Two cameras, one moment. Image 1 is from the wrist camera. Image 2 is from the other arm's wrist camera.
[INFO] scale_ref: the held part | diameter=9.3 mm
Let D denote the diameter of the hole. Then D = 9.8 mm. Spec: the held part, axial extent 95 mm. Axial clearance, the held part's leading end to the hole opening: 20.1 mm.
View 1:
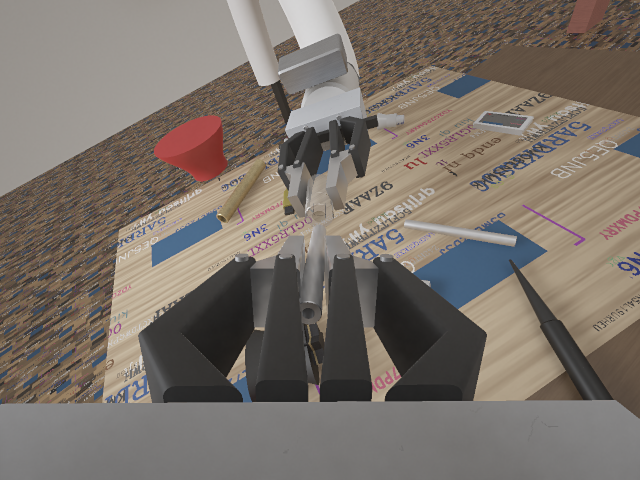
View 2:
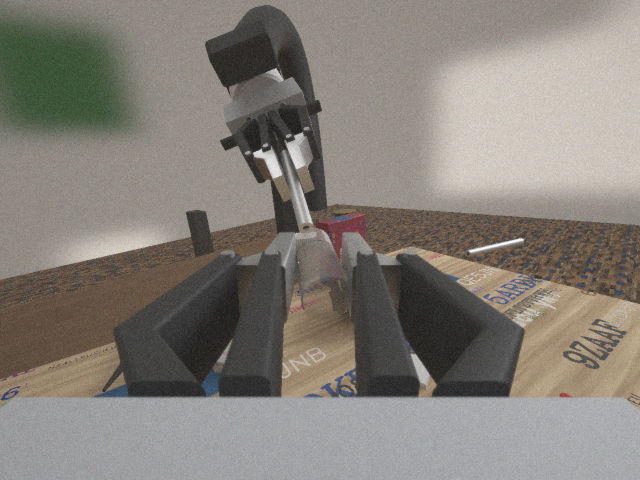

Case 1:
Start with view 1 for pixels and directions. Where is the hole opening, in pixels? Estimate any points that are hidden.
(319, 216)

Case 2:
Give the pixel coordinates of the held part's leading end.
(319, 231)

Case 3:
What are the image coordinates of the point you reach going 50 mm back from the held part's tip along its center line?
(315, 261)

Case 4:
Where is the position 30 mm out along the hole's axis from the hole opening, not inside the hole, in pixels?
(319, 242)

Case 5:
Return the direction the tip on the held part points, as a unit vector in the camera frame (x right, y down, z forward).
[0.04, -0.34, 0.94]

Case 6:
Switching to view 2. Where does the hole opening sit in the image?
(311, 244)

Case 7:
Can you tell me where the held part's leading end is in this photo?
(306, 228)

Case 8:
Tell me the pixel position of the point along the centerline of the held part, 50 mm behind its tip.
(293, 183)

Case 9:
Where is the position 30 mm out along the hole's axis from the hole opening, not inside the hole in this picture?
(305, 224)

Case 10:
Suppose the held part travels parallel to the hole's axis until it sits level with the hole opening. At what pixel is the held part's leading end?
(310, 242)

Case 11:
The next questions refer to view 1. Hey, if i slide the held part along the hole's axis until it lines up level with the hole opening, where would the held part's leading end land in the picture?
(319, 214)

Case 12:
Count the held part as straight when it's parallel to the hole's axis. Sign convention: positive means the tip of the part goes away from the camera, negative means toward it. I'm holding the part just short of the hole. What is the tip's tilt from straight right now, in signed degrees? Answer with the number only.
19

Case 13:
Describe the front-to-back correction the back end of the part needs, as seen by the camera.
Leaning away from the camera

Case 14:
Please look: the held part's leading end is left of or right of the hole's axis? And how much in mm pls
0.0 mm

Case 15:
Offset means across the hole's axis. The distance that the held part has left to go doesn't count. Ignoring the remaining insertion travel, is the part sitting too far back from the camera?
No.

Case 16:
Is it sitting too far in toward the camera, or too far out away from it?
Too far in toward the camera

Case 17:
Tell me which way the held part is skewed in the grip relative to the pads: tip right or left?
right

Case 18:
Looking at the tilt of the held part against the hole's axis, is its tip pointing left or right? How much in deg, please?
right, 2°
